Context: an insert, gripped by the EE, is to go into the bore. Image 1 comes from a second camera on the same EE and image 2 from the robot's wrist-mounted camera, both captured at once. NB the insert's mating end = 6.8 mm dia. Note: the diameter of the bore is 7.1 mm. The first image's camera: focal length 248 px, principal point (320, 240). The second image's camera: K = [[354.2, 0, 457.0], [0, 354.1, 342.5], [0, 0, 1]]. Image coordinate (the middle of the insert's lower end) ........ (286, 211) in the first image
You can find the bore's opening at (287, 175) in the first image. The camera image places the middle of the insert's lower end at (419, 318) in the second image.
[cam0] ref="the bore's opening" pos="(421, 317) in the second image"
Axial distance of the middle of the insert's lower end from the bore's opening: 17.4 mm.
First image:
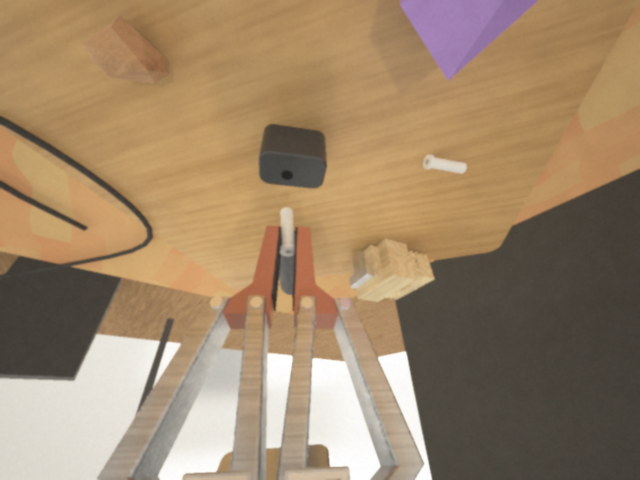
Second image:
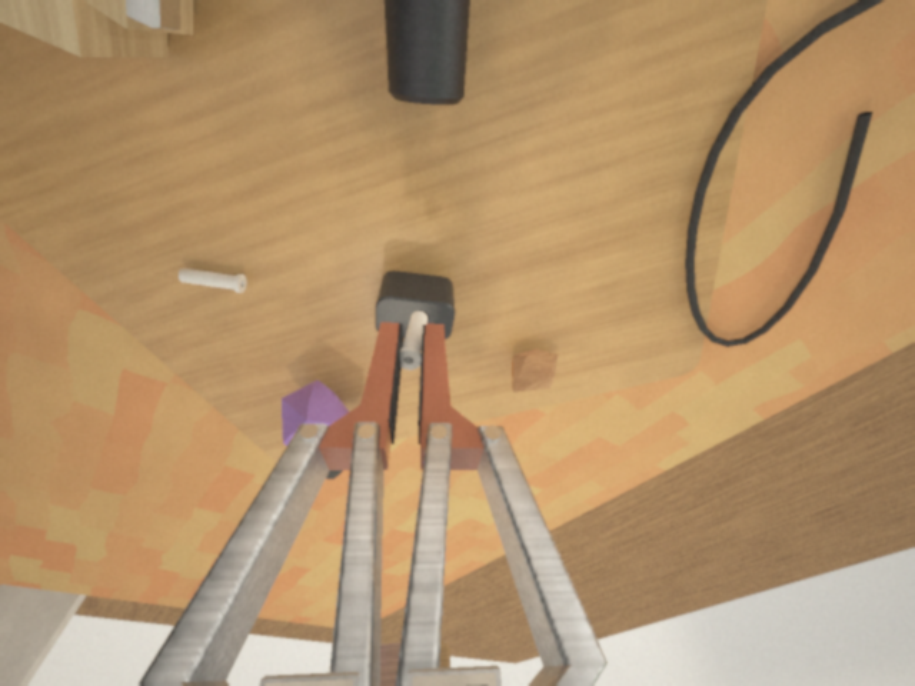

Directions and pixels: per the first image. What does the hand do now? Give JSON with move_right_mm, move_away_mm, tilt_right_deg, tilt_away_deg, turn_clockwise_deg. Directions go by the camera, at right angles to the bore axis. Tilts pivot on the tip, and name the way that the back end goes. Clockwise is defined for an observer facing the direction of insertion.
{"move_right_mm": -1.4, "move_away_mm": -11.6, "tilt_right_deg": -6, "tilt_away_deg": 0, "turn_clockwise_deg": 0}
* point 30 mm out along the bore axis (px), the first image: (283, 215)
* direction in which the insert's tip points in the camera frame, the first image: [-0.12, -0.82, 0.55]
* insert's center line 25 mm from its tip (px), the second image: (409, 356)
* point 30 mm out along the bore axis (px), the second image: (418, 358)
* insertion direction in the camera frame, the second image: [-0.04, -0.63, 0.78]
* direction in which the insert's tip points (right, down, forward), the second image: [0.05, -0.62, 0.78]
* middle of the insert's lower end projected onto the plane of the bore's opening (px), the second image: (420, 296)
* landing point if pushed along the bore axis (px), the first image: (288, 190)
